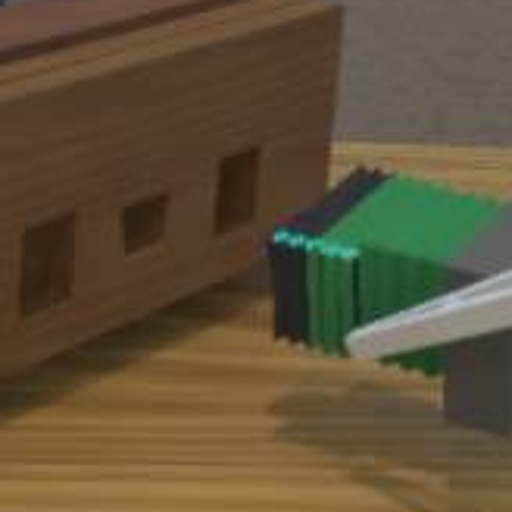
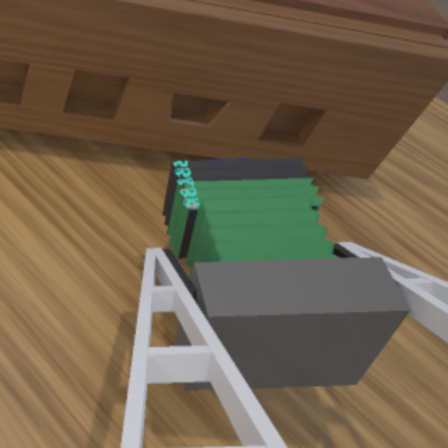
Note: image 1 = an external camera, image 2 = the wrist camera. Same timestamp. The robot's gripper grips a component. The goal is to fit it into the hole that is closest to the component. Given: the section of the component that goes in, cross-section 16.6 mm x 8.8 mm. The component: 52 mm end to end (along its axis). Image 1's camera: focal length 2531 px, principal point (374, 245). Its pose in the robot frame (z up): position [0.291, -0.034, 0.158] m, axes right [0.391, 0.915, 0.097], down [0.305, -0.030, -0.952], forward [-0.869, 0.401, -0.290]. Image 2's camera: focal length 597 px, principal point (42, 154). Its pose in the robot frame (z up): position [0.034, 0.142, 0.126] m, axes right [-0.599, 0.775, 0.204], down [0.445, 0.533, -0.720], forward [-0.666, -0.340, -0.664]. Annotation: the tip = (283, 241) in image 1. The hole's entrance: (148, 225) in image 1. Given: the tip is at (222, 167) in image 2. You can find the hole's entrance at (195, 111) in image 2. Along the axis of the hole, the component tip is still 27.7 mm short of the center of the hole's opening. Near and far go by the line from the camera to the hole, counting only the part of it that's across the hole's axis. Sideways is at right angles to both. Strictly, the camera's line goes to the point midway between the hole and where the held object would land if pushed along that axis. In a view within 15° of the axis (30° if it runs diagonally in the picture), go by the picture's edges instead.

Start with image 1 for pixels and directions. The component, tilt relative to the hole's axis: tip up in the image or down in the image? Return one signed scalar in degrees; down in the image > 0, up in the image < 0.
0
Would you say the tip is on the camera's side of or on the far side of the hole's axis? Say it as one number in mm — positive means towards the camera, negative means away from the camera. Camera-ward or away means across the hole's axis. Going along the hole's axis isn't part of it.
1.2
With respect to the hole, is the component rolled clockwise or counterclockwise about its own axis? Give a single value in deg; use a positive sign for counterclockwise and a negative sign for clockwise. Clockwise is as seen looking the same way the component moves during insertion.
13
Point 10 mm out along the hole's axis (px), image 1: (195, 238)
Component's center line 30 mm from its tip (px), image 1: (437, 280)
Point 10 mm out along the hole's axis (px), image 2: (203, 133)
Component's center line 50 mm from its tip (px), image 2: (284, 342)
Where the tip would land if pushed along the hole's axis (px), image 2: (199, 102)
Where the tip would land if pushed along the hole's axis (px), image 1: (149, 207)
